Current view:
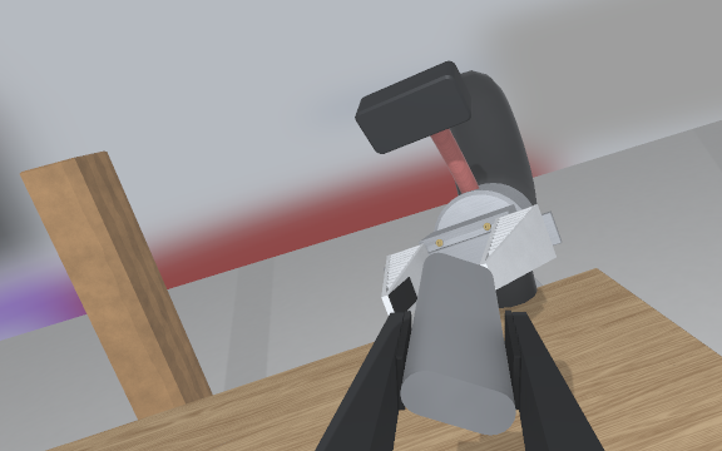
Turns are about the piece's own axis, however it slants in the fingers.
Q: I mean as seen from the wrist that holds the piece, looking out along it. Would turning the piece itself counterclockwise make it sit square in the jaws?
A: yes
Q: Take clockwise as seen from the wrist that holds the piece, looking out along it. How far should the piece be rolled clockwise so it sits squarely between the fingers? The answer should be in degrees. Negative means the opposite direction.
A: -19
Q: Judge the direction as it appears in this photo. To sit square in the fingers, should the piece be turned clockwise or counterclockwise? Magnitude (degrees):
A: 19° counterclockwise
